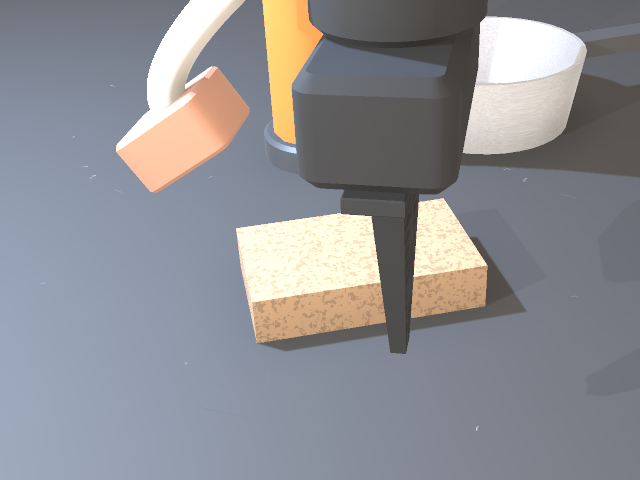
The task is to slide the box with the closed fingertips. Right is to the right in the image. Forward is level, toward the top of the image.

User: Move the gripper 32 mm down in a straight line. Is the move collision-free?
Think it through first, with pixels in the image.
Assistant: Path of the gripper's tip: (399, 345) to (400, 402)
Height above the table: 68 mm to 36 mm
Nothing is in the way.
Answer: Yes.
